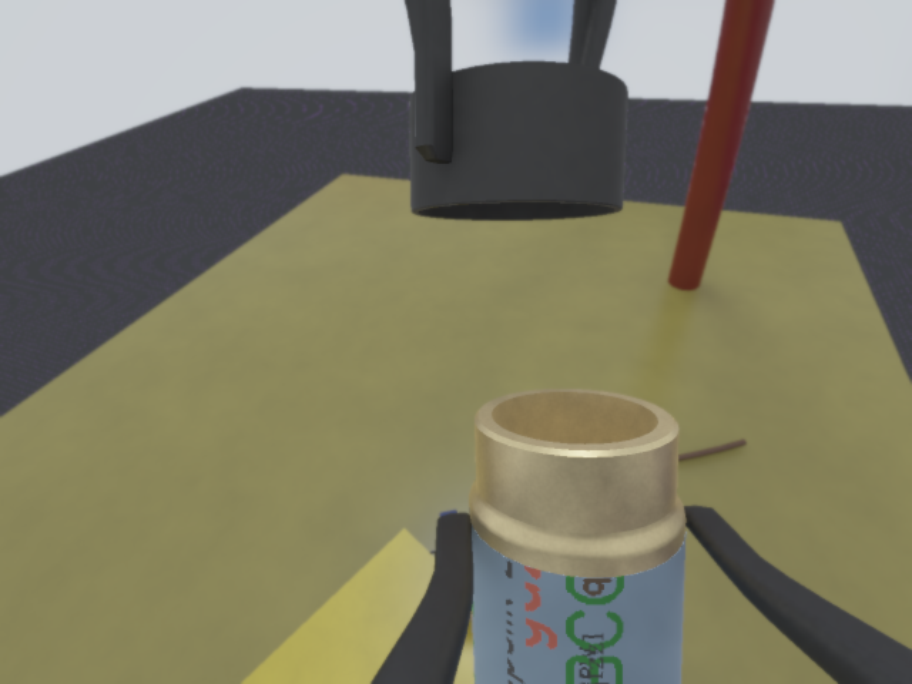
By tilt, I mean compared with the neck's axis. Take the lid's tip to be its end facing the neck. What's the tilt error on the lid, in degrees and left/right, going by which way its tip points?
2° left

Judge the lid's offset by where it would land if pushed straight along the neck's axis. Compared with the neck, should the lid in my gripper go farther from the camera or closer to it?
It should go closer to the camera.

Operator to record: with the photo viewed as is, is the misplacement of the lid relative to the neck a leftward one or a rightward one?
Leftward

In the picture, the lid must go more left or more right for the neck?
More right

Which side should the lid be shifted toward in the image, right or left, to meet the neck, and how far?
Right, 12 mm
